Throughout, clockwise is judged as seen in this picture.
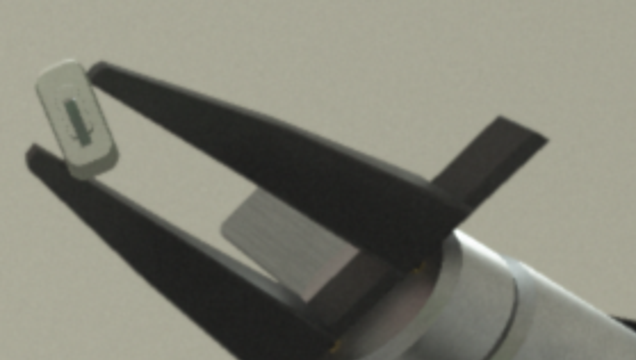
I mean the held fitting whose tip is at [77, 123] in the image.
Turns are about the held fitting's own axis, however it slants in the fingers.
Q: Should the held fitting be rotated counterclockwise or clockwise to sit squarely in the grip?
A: counterclockwise
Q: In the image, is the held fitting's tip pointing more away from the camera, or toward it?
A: toward
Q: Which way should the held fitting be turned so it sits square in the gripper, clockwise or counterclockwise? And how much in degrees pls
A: 32° counterclockwise
